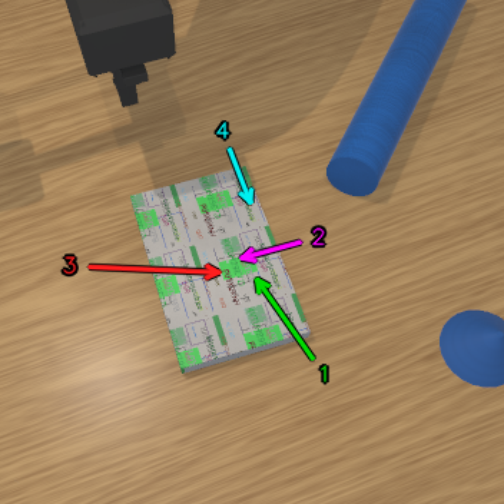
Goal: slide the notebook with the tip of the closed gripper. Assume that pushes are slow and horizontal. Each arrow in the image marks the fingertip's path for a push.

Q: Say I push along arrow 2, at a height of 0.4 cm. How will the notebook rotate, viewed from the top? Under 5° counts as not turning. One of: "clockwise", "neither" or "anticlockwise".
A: neither

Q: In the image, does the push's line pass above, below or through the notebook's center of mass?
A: Through it

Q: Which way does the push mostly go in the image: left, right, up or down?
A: left
